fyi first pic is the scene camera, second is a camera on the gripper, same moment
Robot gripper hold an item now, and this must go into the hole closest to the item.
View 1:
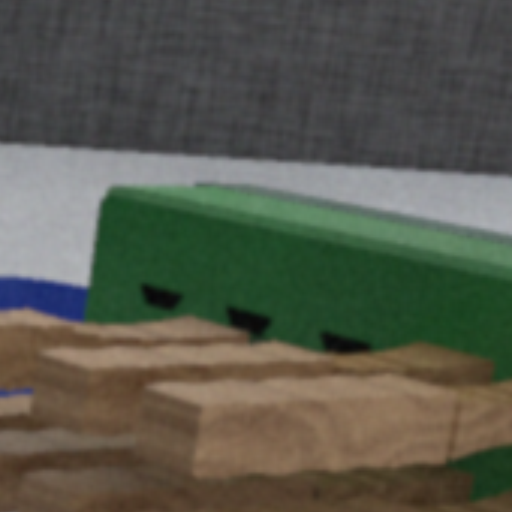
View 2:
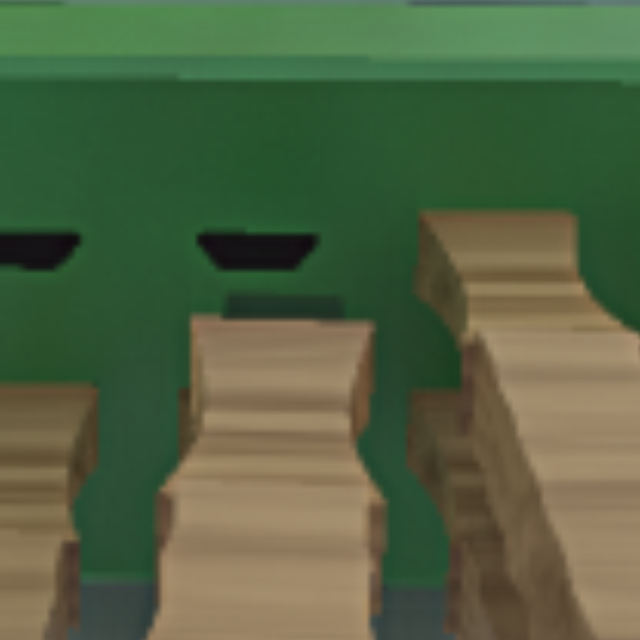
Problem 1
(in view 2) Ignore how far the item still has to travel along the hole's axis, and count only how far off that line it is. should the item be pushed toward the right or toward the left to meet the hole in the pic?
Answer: toward the left
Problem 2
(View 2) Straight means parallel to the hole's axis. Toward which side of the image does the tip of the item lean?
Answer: Right
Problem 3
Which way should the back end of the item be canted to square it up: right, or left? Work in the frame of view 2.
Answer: It should be canted right.
